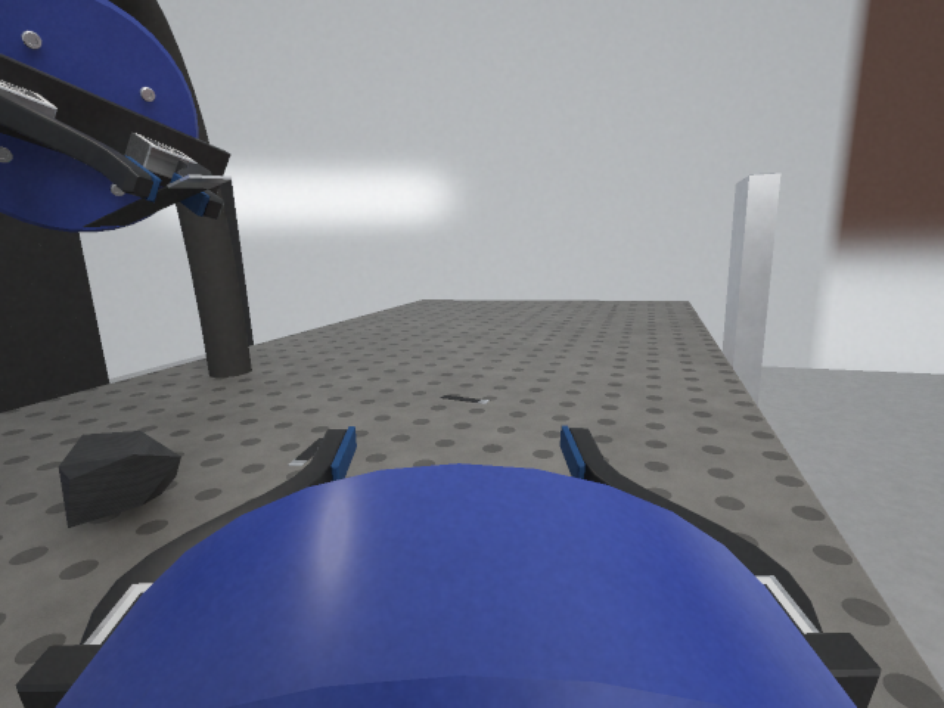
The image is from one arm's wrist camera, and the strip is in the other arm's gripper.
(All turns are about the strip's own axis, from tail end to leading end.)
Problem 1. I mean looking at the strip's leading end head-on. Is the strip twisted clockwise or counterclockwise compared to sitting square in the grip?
Counterclockwise
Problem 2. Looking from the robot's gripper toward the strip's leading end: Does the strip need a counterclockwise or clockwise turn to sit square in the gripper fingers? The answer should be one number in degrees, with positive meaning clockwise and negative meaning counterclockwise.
-19
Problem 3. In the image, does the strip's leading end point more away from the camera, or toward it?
Toward
